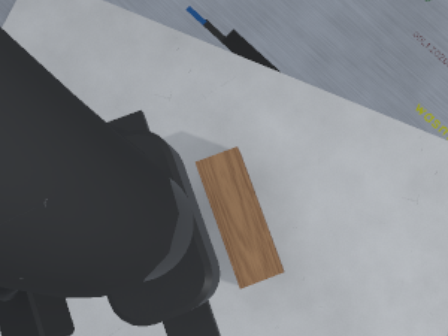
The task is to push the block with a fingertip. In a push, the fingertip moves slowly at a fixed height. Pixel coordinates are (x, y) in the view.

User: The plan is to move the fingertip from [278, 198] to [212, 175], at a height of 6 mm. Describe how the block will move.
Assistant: It slides, and turns counterclockwise by about 35° (seen from above).
